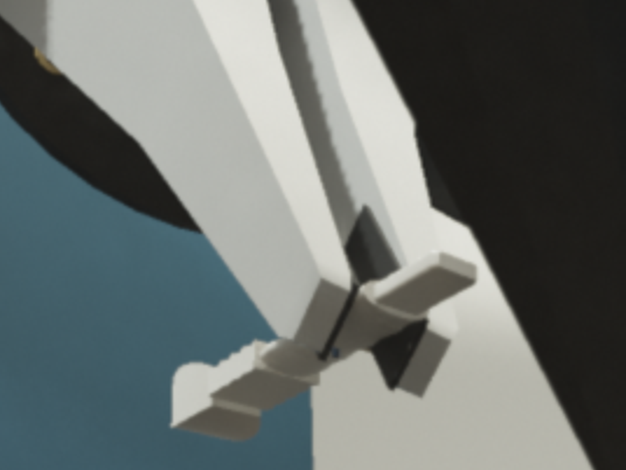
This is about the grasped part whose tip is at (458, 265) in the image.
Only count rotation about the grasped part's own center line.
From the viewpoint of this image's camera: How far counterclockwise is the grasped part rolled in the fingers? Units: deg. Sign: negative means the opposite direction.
8
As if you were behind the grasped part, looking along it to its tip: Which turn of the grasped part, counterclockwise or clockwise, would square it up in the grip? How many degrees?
Counterclockwise, 8°
